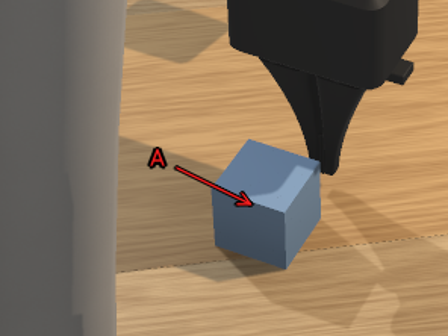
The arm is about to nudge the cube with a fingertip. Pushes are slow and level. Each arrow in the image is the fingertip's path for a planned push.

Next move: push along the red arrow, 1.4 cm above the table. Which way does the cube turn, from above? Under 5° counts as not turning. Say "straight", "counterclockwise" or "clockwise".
straight
